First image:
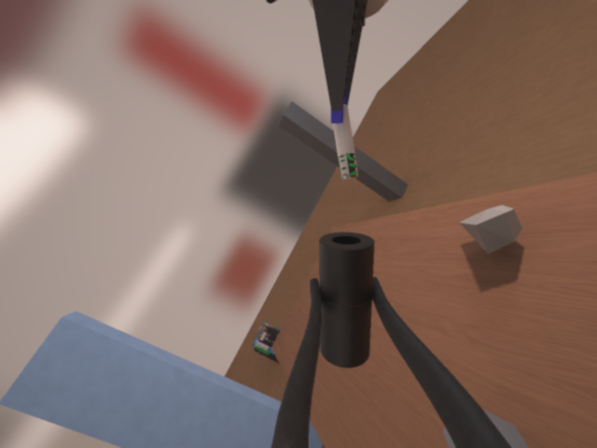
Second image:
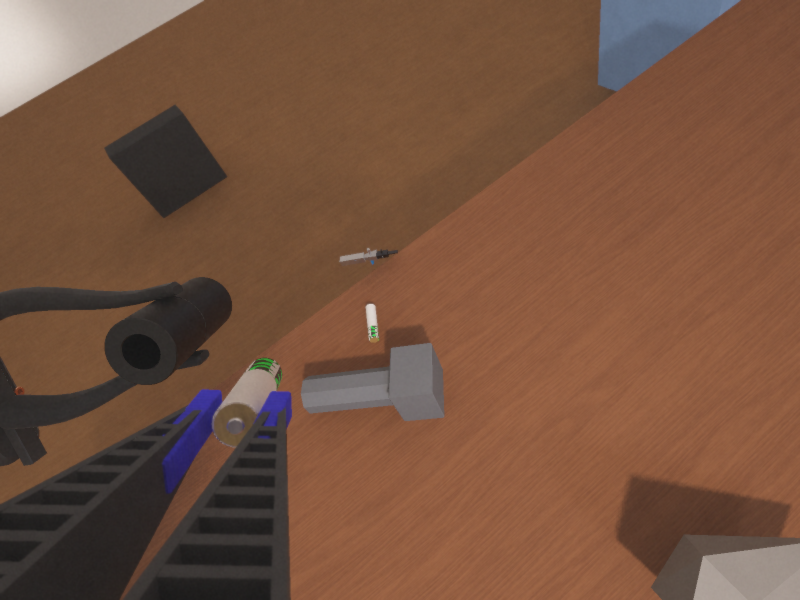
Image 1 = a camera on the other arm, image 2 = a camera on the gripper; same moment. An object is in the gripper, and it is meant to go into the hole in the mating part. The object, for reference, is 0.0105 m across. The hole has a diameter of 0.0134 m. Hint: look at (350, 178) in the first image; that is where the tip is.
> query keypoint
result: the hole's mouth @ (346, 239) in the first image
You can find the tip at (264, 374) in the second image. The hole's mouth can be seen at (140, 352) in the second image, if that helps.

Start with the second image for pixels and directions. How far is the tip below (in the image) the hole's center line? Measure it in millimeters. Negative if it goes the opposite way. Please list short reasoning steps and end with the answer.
Tip at (264, 374), hole at (140, 352)
Gap along the axis ≈ 23.7 mm
Pushed straight in, it lands at (282, 345)
Its miss has a component of 7.0 px up in the image
Scale that way ≈ 2.66 px/mm
Offset = 7.0 / 2.66 = 2.6 mm
Final answer: -2.6

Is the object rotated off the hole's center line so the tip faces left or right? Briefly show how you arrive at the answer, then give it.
Tip at (264, 374)
30 mm back along its center line: (247, 404)
If it were straight, that would be at (233, 426)
The difference has a component of 15.5 px right
At about 4.07 px/mm, that's 15.5 / 4.07 = 3.8 mm
Its back end leans asin(3.8 / 30) = 7° that way, so its tip points left
Final answer: left

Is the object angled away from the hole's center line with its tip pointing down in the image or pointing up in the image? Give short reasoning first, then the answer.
Tip at (264, 374)
30 mm back along its center line: (247, 404)
If it were straight, that would be at (233, 426)
The difference has a component of 19.9 px up in the image
At about 3.65 px/mm, that's 19.9 / 3.65 = 5.5 mm
Its back end leans asin(5.5 / 30) = 11° that way, so its tip points down in the image
Final answer: down
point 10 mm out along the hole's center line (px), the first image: (346, 218)
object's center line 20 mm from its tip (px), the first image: (345, 146)
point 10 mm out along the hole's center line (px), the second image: (125, 364)
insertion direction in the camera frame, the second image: [0.00, -0.28, 0.96]
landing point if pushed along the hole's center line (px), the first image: (349, 215)

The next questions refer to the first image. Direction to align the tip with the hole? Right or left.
left

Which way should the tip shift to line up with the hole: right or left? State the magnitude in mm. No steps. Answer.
1.4 mm left

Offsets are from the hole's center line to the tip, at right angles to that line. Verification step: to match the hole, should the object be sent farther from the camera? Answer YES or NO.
NO

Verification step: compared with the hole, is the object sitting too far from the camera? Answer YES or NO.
YES
